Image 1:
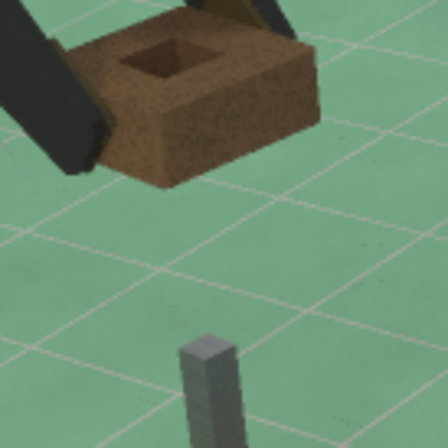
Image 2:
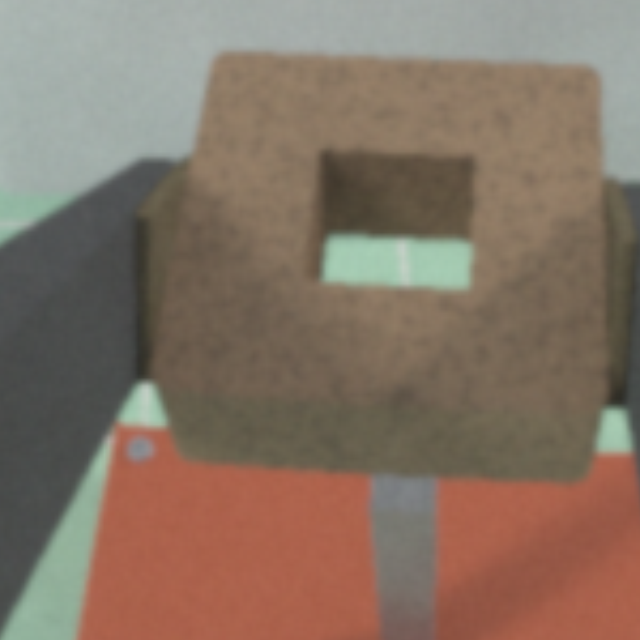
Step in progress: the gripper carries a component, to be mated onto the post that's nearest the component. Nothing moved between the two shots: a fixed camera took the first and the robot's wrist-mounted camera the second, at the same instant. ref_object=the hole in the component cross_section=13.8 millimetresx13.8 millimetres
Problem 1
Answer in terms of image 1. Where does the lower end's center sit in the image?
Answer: [178, 130]
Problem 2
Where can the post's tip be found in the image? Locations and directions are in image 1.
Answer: [206, 346]
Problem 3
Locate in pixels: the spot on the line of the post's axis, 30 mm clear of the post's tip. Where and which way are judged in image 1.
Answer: [188, 197]
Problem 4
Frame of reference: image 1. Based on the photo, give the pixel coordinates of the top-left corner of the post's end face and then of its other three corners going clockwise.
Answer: [177, 348], [209, 332], [236, 344], [204, 360]
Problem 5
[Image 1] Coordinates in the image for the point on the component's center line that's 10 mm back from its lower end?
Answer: [172, 76]
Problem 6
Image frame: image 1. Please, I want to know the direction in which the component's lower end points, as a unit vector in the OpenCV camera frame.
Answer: [0.10, 0.82, 0.57]
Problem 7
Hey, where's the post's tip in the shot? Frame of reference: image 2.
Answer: [404, 481]
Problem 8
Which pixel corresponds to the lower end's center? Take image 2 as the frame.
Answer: [395, 300]
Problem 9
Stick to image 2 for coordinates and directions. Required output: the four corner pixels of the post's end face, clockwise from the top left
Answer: [374, 450], [438, 454], [435, 512], [369, 508]
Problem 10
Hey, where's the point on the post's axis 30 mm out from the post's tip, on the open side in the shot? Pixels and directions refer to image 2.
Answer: [400, 357]
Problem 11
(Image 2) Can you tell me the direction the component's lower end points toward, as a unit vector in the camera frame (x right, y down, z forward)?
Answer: [0.01, 0.69, 0.72]
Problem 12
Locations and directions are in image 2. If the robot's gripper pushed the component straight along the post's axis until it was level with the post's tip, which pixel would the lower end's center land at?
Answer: [401, 488]
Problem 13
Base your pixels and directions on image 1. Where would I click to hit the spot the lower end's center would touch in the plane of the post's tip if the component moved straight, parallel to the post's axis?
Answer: [204, 344]
